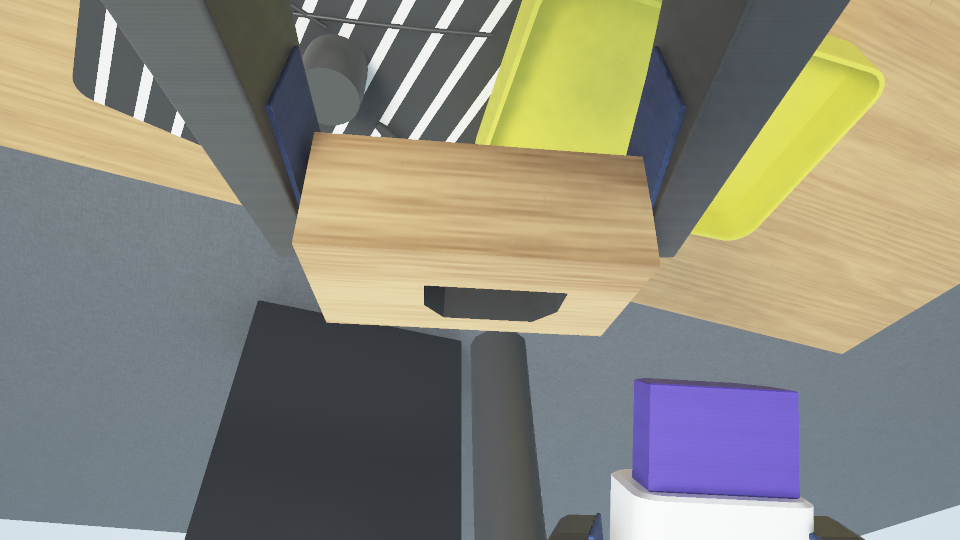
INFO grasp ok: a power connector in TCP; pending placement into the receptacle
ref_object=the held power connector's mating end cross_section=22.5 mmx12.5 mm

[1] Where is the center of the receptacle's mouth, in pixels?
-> (492, 305)
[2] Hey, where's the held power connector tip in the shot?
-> (705, 383)
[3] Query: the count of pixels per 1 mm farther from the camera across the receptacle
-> 2.6
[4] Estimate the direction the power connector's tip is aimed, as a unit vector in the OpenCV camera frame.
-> [0.06, -0.99, 0.12]
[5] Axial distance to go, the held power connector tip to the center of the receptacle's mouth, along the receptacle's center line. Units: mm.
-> 12.3 mm
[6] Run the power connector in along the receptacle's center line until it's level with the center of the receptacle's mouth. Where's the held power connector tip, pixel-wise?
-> (693, 312)
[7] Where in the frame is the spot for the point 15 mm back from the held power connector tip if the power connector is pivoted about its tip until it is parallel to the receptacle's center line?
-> (723, 483)
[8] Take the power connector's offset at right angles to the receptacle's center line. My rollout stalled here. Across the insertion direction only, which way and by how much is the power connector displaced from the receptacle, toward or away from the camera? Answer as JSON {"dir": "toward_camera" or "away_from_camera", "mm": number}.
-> {"dir": "away_from_camera", "mm": 8.8}
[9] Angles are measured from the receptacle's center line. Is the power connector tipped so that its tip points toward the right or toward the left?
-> Its tip points toward the right.
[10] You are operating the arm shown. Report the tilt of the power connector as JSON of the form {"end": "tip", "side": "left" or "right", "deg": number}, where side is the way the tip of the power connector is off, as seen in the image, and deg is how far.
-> {"end": "tip", "side": "right", "deg": 6}
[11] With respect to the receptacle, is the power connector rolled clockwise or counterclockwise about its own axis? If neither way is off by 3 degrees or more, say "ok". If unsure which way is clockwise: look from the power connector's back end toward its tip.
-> ok
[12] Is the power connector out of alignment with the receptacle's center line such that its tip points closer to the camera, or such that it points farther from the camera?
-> closer
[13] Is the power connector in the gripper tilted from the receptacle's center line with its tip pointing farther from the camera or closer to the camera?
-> closer
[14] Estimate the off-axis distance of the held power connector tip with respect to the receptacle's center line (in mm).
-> 34.6
